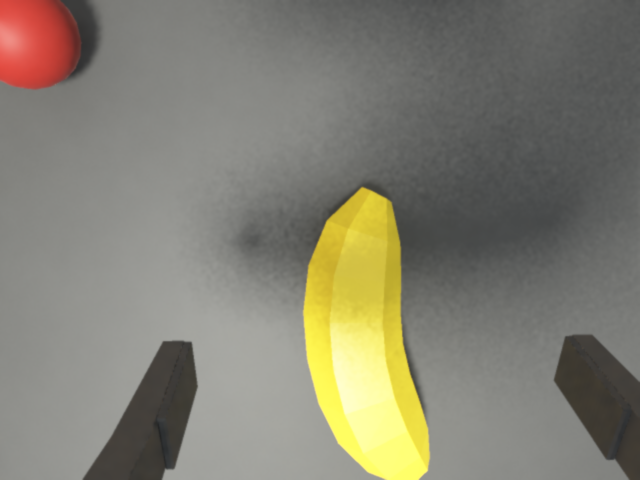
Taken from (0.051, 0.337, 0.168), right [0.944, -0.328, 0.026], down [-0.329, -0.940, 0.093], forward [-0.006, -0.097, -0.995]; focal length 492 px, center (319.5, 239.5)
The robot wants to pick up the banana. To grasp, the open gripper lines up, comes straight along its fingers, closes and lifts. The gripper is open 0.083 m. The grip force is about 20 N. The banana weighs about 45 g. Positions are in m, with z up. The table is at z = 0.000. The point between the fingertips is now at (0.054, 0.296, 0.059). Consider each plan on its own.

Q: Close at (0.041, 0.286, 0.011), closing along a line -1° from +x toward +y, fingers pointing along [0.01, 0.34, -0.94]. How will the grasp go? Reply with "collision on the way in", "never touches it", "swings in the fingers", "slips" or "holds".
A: holds

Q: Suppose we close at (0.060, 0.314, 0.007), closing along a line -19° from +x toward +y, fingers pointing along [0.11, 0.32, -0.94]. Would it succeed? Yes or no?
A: Yes

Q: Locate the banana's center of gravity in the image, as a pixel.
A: (364, 348)
